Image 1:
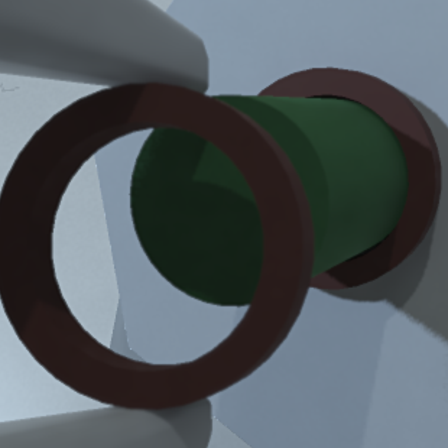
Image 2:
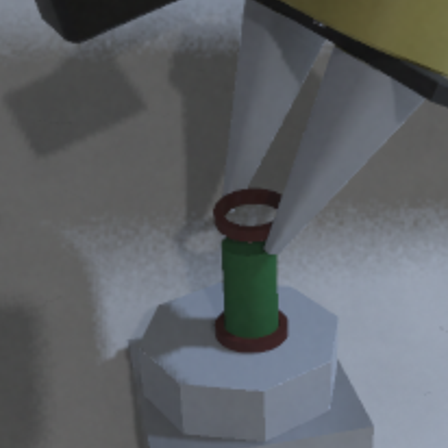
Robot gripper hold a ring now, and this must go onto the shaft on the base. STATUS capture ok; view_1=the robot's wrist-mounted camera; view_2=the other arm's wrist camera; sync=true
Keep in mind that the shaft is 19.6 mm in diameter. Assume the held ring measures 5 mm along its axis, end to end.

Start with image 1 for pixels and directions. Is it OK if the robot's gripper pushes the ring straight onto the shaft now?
No. Tilt the ring's rear end 6° down in the image and 6° away from the camera, pivoting on its leading end. Move the ring 2 mm up in the image and 4 mm towards the camera. Then slide it straight on.
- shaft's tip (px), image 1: (227, 202)
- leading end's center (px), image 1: (162, 246)
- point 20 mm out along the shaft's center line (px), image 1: (127, 224)
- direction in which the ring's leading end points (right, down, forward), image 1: [0.17, 0.00, 0.98]
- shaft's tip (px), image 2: (249, 242)
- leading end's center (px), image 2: (252, 220)
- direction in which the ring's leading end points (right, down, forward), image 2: [0.11, 0.78, 0.62]
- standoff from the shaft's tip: 7 mm
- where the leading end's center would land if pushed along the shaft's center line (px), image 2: (253, 236)
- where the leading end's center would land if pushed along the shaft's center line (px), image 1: (193, 237)
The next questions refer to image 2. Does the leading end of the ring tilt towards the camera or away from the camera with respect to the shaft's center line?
away
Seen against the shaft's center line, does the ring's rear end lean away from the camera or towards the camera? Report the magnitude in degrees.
towards, 8°
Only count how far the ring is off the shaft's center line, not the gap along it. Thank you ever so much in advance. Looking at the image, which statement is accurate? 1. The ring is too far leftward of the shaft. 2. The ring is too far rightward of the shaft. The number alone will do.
2
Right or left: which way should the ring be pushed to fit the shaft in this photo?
It should be pushed to the left.
